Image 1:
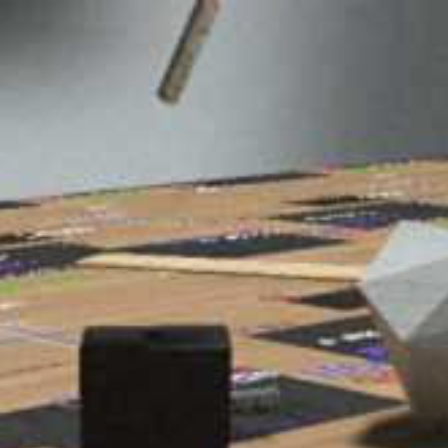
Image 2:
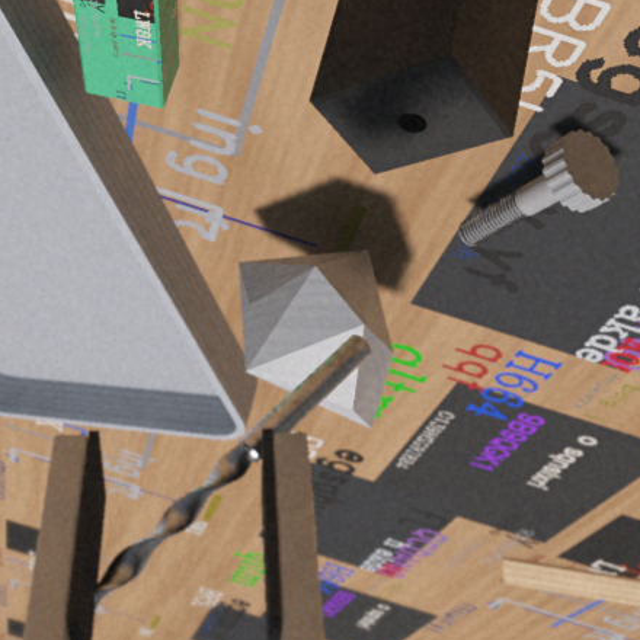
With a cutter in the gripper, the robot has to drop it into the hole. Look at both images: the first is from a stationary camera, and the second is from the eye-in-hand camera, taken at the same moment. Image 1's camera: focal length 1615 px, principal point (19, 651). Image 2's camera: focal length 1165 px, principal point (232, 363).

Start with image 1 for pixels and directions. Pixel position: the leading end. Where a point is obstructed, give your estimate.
(166, 99)
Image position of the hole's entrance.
(153, 333)
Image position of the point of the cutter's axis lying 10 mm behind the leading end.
(190, 43)
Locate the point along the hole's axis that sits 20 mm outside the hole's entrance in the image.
(154, 214)
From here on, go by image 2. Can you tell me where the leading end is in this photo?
(363, 343)
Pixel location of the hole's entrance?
(412, 123)
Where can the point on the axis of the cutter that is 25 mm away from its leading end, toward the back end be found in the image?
(241, 458)
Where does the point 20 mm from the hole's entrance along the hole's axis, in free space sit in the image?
(387, 226)
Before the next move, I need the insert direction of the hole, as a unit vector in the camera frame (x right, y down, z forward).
[0.25, -0.86, 0.45]
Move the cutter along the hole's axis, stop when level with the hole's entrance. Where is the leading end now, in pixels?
(411, 137)
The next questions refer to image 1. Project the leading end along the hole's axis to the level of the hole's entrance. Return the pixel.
(164, 330)
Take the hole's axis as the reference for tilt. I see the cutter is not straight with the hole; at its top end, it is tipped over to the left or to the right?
It is tipped to the right.
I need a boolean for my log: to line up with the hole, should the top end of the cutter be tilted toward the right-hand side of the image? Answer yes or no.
no
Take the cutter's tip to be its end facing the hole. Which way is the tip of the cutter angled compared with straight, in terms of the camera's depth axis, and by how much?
Away from the camera, 20°
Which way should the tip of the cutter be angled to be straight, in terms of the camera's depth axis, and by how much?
Toward the camera, 20°
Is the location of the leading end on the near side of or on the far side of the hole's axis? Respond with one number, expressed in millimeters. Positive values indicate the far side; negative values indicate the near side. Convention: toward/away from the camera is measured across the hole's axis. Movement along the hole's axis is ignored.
2.8
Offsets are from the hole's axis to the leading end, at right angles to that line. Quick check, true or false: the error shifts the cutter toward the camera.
False
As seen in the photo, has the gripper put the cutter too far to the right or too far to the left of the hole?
It has put it too far to the right.
